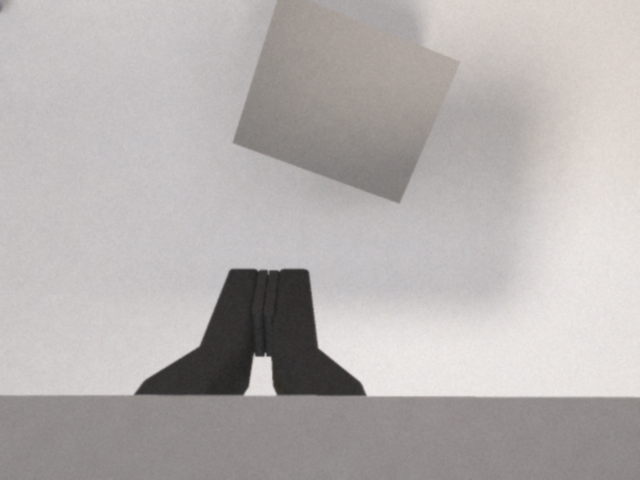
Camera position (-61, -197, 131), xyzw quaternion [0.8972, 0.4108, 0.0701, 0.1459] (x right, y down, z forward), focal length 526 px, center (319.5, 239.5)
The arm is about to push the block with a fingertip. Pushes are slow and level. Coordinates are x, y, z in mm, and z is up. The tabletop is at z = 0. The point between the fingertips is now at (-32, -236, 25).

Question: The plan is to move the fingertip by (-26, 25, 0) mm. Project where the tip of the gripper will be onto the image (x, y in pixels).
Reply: (273, 124)

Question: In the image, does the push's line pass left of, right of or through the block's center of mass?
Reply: Left of it

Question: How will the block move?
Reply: It slides, and turns clockwise by about 20° (seen from above).

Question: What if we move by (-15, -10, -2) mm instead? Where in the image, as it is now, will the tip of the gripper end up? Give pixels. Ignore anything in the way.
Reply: (192, 266)

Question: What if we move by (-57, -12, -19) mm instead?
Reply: (74, 119)

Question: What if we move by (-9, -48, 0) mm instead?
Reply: (94, 387)
